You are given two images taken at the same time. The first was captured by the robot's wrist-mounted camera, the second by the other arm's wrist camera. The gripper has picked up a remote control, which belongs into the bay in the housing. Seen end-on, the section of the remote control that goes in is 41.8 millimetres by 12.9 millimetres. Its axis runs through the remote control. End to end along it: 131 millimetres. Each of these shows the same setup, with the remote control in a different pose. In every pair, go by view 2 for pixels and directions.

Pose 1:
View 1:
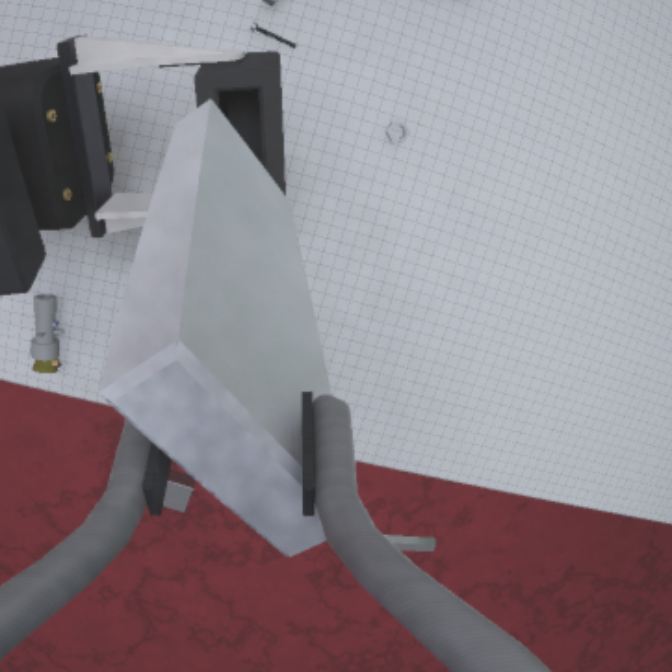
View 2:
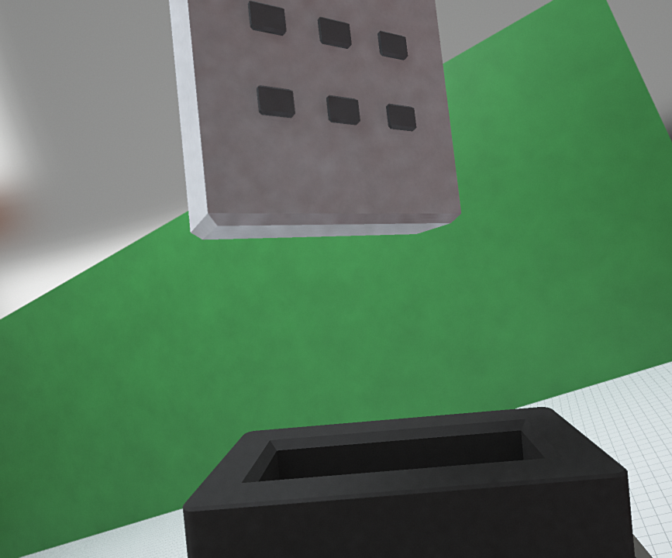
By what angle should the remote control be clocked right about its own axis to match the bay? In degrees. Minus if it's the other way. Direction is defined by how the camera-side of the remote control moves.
-32

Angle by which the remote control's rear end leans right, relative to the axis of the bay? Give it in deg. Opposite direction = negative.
-1

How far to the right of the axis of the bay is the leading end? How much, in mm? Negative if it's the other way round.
-6.9

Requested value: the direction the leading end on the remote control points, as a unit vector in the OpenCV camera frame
[0.11, 0.99, -0.05]

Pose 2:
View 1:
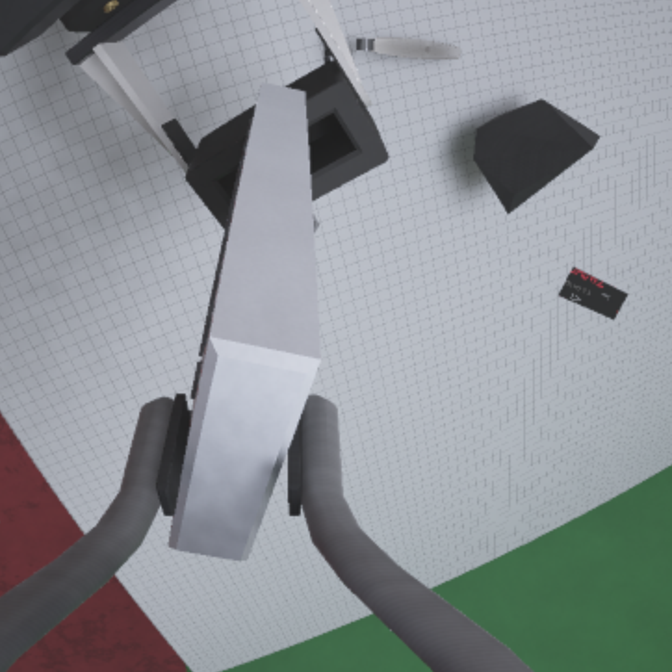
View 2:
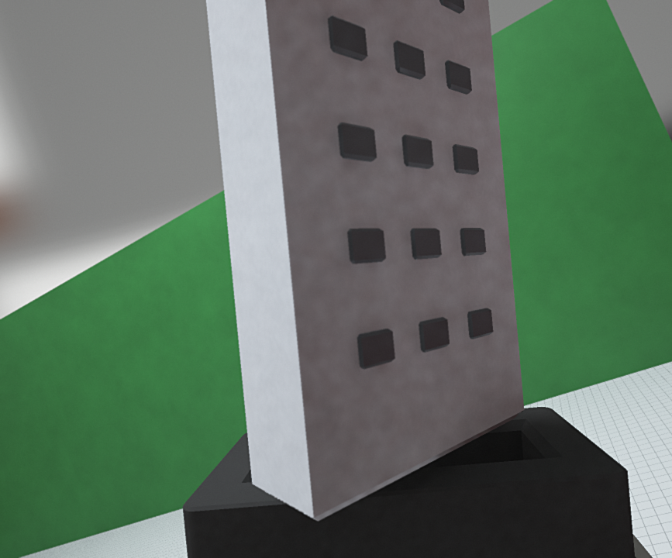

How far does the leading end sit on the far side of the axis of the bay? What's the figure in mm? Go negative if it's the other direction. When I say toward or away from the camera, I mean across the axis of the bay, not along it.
-8.6

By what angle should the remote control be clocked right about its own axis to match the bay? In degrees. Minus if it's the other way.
-44

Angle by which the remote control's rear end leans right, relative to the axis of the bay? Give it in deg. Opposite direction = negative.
0

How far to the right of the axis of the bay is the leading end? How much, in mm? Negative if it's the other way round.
1.4

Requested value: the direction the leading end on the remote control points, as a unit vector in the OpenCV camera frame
[0.09, 1.00, 0.01]

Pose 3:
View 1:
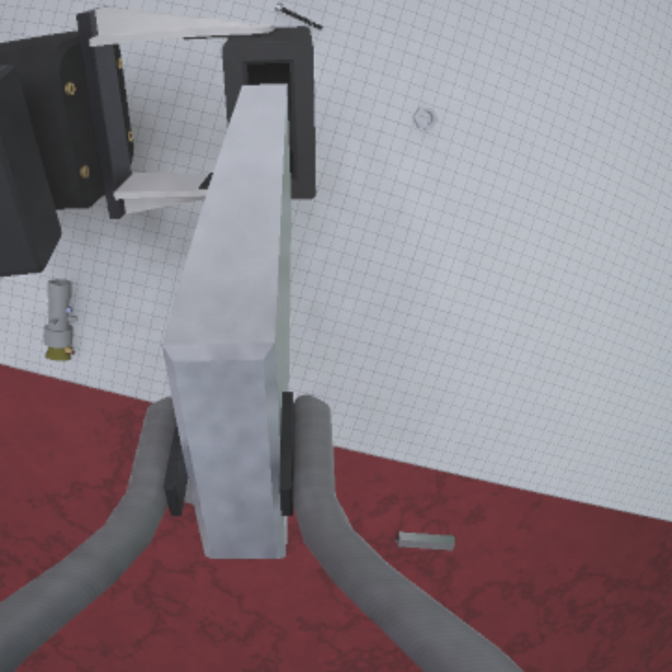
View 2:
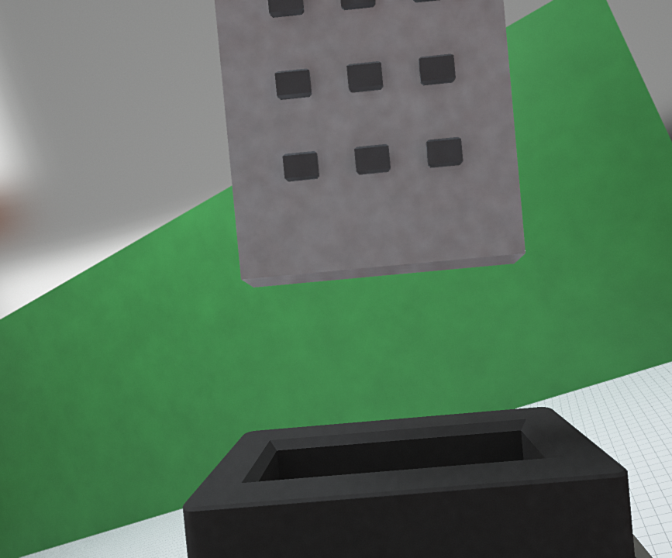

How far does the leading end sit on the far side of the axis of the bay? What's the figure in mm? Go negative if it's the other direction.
0.0

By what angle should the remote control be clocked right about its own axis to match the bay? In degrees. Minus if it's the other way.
0

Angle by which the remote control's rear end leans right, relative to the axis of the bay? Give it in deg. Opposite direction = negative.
0

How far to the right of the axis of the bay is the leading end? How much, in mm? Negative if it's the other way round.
0.0

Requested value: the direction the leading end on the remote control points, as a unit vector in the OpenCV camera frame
[0.09, 1.00, 0.01]

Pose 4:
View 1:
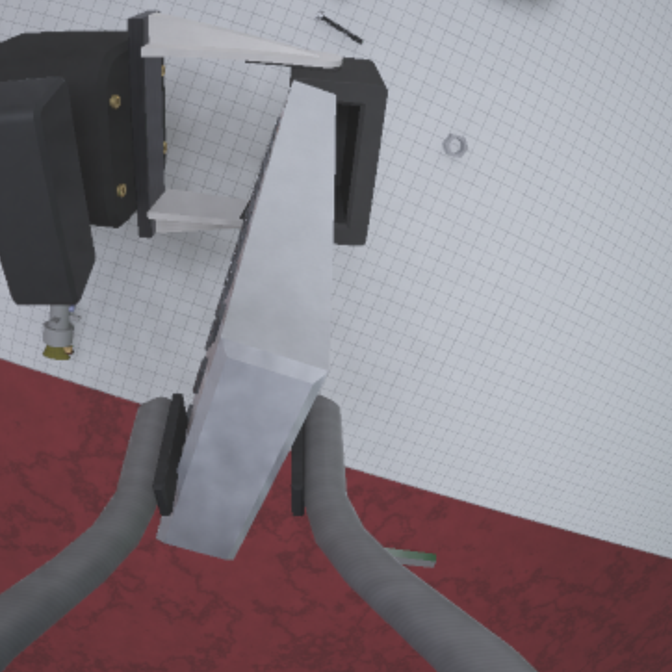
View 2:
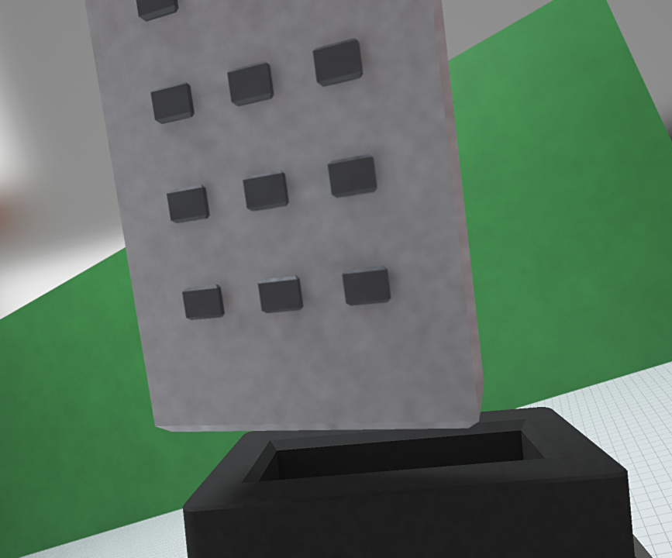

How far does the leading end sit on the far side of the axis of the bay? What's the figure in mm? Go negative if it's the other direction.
-12.8

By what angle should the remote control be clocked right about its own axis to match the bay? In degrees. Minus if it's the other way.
15

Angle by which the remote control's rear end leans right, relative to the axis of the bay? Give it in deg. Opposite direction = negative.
-2

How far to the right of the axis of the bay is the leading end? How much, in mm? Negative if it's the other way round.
-10.7

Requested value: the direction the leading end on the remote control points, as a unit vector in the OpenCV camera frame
[0.13, 0.99, 0.07]

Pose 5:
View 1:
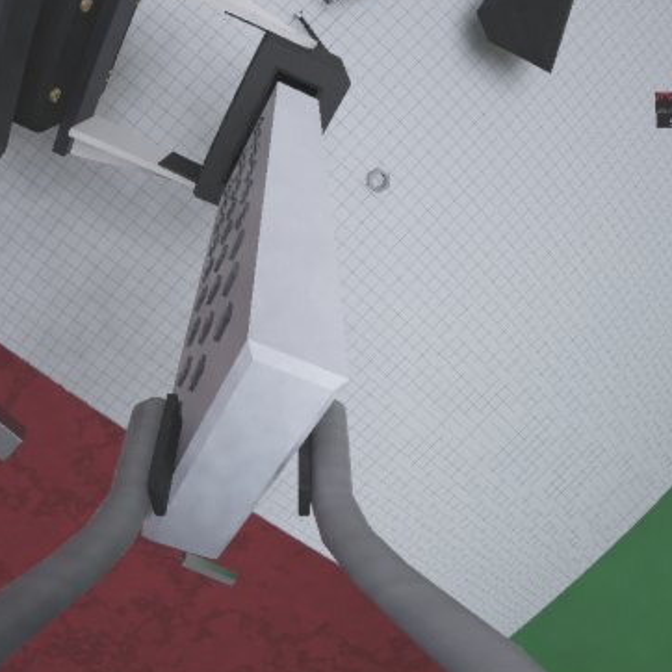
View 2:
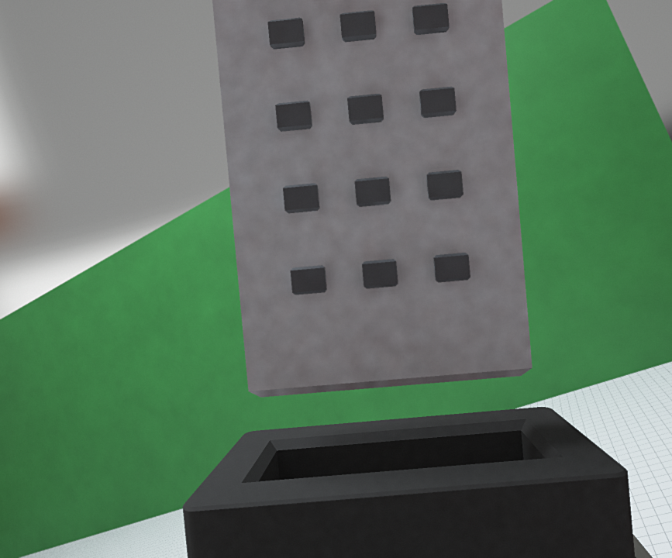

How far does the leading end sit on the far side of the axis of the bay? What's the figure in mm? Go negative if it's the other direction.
0.0

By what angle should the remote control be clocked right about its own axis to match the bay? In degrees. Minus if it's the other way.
0

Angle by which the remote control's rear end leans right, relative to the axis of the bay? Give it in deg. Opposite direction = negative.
0

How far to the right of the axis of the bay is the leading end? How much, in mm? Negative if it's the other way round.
-0.5

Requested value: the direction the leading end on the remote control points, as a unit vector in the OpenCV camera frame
[0.09, 1.00, 0.02]
